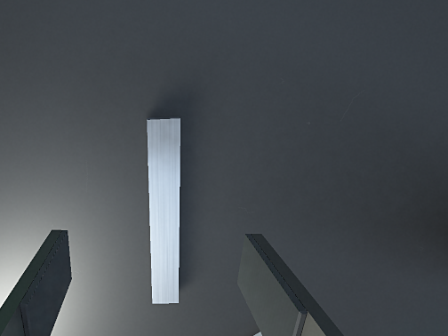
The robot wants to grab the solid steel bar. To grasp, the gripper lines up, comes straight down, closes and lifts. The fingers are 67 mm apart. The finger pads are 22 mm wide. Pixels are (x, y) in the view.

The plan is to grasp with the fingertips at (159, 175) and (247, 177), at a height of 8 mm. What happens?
A finger hits the solid steel bar on the way in.
